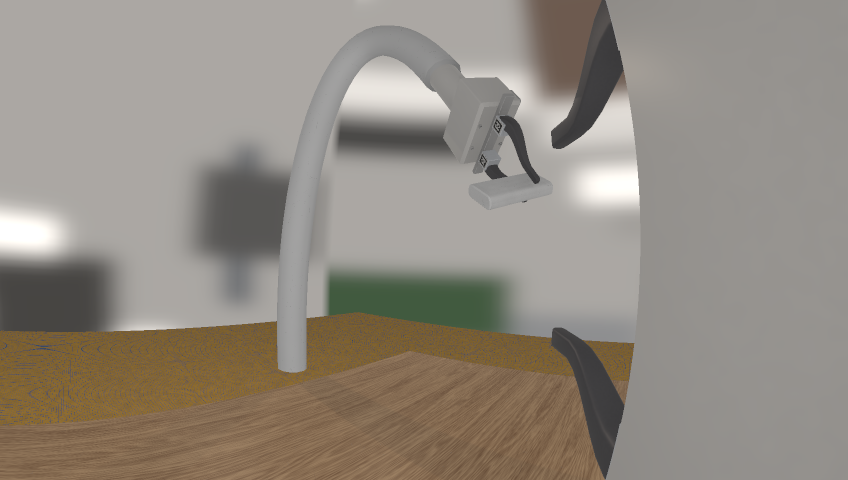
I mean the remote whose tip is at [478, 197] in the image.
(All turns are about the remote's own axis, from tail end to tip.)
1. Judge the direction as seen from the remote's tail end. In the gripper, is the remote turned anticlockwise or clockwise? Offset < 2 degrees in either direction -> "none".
clockwise
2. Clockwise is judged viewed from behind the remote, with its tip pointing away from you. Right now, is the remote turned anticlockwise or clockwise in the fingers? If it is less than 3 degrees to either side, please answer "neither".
clockwise
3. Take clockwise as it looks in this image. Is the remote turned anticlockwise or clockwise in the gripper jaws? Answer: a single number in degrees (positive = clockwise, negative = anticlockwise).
-27
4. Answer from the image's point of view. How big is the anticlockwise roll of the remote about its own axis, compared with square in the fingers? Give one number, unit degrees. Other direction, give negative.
27
